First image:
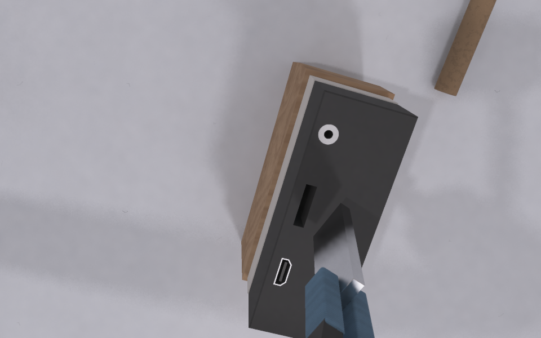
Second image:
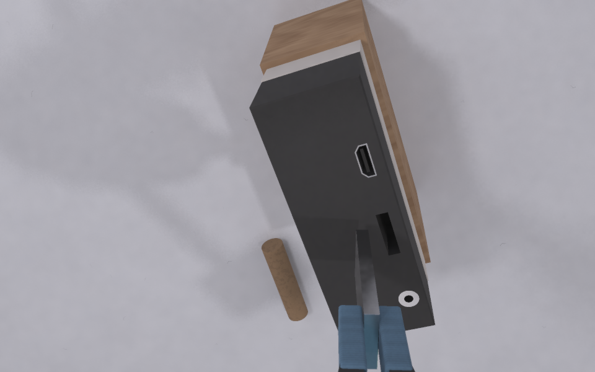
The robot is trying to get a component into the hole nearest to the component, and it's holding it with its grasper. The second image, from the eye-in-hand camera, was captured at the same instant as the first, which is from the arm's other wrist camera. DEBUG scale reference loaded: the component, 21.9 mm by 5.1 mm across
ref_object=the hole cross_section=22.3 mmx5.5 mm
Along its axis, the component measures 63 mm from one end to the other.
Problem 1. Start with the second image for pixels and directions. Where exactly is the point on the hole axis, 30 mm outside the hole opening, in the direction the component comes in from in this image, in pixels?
(391, 274)

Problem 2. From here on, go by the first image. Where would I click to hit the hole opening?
(304, 206)

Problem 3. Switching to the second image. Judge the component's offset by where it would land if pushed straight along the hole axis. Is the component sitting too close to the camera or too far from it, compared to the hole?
Too far

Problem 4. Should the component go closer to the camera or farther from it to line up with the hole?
Closer

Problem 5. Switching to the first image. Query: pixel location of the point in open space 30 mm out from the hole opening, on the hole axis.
(312, 230)

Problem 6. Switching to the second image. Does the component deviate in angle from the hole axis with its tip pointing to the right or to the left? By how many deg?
Left, 2.8°

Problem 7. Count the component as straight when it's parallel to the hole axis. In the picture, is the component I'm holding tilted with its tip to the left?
Yes

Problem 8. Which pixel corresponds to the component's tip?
(361, 252)

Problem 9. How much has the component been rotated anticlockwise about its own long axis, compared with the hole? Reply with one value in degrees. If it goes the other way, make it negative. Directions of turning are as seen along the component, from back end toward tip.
-18.0

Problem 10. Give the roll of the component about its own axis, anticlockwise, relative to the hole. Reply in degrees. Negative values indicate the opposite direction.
-18.0

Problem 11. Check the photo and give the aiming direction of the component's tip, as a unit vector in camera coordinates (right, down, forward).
[0.06, -0.36, 0.93]

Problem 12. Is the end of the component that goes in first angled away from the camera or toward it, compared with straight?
away

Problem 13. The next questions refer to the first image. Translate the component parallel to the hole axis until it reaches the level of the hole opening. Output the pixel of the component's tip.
(327, 214)

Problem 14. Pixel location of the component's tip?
(331, 222)

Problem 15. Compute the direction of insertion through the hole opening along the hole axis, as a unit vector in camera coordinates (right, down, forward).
[-0.04, -0.29, 0.96]

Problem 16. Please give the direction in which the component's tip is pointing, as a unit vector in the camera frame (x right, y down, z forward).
[0.06, -0.36, 0.93]

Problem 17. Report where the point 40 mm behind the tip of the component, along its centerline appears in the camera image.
(336, 267)

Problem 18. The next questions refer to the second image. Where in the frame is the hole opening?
(388, 234)

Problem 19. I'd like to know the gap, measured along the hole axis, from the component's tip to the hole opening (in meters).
0.0108 m

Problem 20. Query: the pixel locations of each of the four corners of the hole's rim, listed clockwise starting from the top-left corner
(375, 215), (387, 212), (400, 252), (388, 255)

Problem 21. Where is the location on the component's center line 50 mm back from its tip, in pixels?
(368, 318)

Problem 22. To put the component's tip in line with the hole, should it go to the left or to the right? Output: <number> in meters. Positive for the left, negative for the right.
-0.0121

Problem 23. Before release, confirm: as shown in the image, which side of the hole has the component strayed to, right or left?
Left

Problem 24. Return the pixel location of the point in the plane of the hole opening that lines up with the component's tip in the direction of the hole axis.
(361, 238)
